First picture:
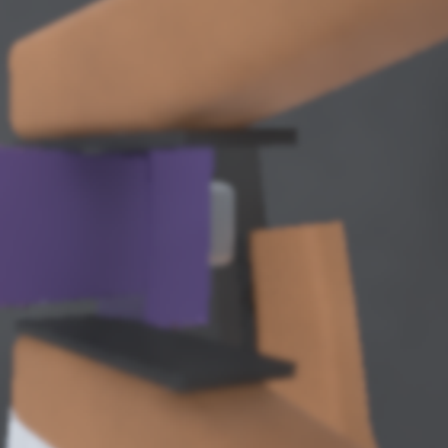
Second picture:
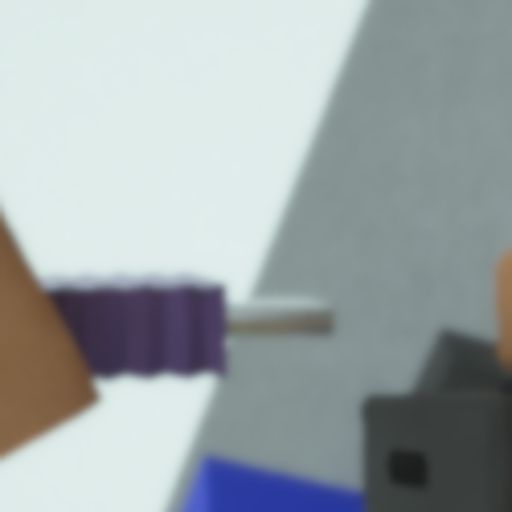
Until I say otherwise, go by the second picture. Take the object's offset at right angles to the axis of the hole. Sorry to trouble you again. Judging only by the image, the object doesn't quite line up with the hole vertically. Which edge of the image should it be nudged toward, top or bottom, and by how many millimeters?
Bottom, 11 mm
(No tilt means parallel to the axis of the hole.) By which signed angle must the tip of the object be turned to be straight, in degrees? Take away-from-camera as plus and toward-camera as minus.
+2.5°
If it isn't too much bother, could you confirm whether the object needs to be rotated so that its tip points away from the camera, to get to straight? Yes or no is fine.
Yes
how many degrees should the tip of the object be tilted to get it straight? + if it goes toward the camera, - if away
-2.5°
